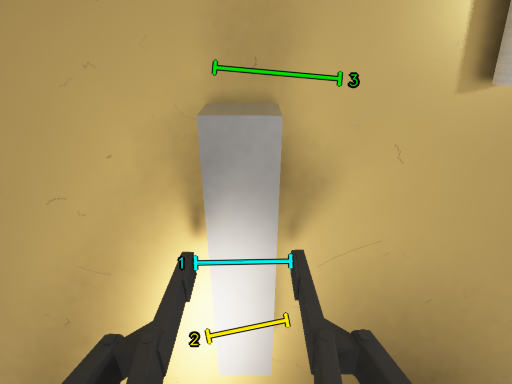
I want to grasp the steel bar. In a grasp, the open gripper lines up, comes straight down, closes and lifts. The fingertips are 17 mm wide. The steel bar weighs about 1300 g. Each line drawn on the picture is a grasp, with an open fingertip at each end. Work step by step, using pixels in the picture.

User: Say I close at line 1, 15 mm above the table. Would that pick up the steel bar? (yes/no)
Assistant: Open fingertips: [195, 262] and [290, 261]
Way in: clear.
The fingers overlap it by 12 mm from their tips.
Width at the pads: 35 mm
Once gripped, the pads press on it head-on.
Weight: about 1300 g
Center of mass: [244, 260], 1 mm horizontally from the middle of where it's gripped
The pads can hold that.
Answer: yes
